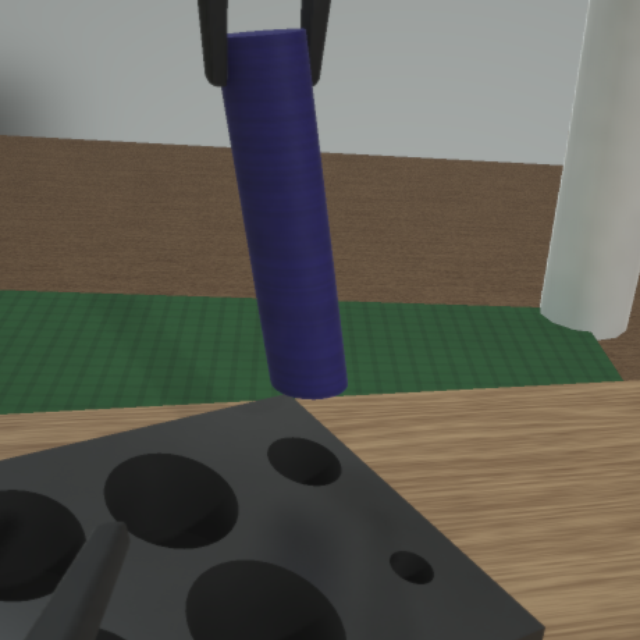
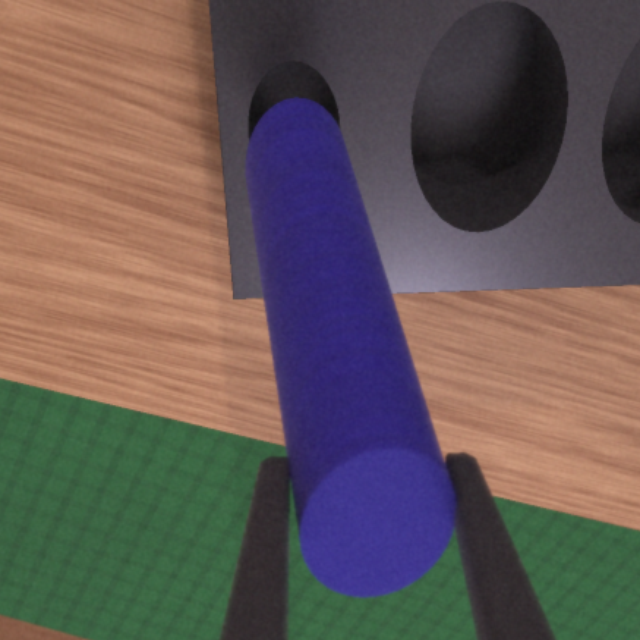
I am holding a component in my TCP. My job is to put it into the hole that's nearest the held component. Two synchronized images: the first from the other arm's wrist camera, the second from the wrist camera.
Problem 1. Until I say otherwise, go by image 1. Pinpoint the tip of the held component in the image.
[308, 381]
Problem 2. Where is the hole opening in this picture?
[304, 460]
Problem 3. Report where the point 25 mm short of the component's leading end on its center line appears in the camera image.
[297, 305]
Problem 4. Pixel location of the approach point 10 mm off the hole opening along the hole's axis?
[304, 435]
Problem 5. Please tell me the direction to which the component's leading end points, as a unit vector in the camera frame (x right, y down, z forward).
[0.08, 0.86, 0.51]
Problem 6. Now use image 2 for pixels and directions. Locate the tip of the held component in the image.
[296, 171]
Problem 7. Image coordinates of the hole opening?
[294, 131]
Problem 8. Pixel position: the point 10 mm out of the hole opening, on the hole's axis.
[295, 146]
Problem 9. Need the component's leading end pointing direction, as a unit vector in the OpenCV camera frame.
[-0.13, -0.71, 0.69]
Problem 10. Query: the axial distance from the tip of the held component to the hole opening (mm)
31.3
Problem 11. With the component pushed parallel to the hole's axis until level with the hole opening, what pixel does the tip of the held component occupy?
[293, 122]
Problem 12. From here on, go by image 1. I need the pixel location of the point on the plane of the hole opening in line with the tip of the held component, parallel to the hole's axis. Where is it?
[307, 463]
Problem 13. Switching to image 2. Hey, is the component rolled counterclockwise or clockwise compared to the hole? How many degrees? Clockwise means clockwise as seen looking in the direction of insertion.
0°
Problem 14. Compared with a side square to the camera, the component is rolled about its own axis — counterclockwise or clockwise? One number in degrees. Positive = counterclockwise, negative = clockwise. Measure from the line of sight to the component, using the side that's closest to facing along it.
-11
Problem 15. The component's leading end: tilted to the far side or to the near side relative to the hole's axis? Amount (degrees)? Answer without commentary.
8° to the near side
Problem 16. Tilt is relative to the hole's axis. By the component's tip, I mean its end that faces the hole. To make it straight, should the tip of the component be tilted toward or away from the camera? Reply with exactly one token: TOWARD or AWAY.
AWAY
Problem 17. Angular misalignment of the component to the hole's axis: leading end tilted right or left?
left
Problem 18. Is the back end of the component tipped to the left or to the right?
right
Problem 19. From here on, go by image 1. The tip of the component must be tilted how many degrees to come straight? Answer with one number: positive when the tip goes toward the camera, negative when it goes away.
-5°
